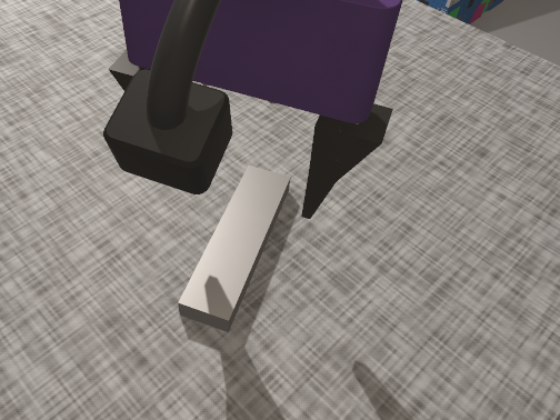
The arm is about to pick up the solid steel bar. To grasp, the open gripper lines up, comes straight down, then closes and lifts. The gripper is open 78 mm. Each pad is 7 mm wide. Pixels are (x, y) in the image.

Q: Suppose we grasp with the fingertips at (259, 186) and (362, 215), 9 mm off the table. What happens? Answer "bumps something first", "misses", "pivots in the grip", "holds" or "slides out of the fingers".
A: bumps something first
